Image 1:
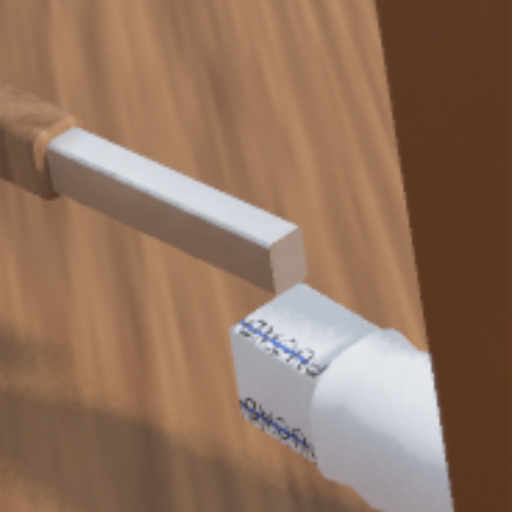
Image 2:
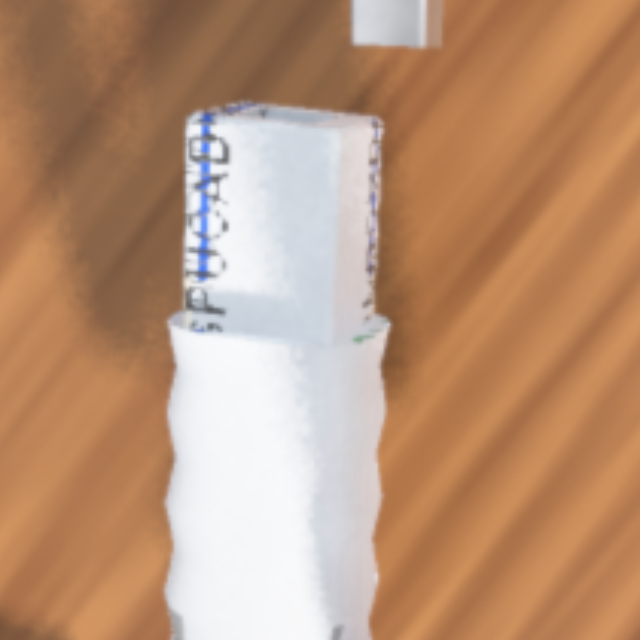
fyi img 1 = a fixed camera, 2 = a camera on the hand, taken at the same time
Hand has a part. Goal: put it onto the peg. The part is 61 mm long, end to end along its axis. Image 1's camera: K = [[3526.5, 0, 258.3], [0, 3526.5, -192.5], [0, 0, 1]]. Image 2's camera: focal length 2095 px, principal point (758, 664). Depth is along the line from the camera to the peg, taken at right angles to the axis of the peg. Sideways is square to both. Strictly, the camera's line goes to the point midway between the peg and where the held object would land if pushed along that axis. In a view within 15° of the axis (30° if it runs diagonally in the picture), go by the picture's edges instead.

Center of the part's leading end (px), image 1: (270, 349)
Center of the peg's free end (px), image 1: (288, 261)
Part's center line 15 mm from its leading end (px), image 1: (380, 415)
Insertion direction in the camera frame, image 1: [-0.70, -0.24, 0.68]
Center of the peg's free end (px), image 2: (397, 45)
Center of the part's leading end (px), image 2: (288, 115)
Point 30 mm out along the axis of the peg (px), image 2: (395, 539)
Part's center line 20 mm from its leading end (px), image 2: (278, 431)
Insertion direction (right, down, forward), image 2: [0.05, -0.96, -0.28]
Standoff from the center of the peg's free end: 4 mm
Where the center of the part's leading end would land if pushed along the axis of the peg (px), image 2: (287, 39)
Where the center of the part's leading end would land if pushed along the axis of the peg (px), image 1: (237, 333)
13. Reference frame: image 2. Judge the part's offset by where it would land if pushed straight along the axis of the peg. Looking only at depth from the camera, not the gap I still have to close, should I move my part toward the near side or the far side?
Toward the near side.
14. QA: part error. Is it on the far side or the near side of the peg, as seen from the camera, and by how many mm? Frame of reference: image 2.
Far side, 6 mm
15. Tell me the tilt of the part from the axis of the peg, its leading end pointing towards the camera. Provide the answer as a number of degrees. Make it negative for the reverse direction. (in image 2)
3
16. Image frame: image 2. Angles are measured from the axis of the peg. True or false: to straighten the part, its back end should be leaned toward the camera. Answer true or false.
true
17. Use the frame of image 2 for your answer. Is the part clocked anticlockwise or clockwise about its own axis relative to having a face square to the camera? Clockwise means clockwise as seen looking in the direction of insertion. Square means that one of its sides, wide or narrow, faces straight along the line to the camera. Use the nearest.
Anticlockwise
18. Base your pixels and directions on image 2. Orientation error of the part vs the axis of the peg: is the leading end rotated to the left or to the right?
Right
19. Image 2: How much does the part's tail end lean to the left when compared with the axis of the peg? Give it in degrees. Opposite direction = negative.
2
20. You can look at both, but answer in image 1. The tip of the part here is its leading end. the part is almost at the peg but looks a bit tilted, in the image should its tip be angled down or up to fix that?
its tip should be angled down.
